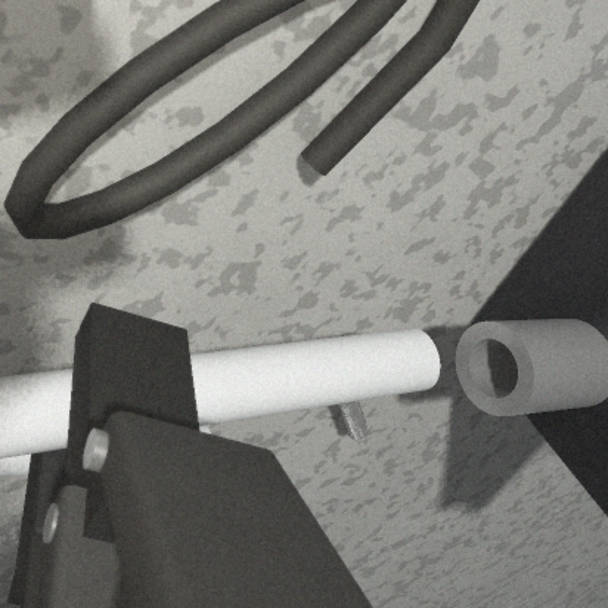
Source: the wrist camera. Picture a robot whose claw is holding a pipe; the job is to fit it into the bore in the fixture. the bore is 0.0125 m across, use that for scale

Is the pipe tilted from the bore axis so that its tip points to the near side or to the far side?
near side
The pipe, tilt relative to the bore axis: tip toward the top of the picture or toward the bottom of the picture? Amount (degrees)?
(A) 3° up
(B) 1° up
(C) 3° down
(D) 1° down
A
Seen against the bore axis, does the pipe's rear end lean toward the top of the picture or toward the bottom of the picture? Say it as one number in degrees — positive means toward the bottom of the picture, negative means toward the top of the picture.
3
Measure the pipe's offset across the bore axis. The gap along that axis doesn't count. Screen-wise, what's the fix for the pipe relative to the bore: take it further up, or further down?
Take it further down on the screen.
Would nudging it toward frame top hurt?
Yes
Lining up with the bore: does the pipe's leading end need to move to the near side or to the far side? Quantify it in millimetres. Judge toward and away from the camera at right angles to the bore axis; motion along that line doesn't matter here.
1.5 mm to the far side
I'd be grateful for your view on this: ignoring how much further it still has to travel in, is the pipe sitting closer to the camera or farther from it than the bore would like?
closer
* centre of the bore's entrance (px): (492, 368)
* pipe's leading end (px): (417, 358)
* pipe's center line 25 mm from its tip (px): (318, 372)
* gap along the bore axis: 24.1 mm
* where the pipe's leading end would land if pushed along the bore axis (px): (495, 353)
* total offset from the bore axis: 3.3 mm
